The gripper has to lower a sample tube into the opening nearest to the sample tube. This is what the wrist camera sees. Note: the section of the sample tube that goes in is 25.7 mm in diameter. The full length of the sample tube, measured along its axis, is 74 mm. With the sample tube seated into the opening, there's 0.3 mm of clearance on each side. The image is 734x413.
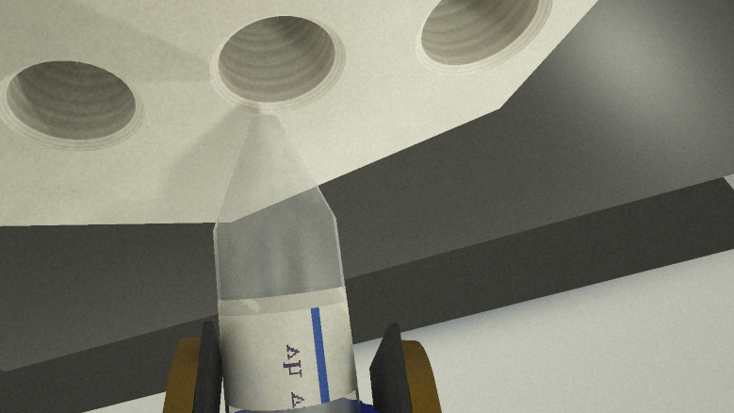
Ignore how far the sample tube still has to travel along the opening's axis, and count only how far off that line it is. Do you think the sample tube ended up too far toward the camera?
No
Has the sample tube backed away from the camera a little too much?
Yes
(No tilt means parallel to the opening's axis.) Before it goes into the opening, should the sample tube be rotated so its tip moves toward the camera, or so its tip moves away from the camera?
It should be rotated so its tip moves away from the camera.
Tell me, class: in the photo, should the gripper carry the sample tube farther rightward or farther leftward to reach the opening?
It should carry it farther rightward.
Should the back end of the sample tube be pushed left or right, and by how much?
Right, 5°
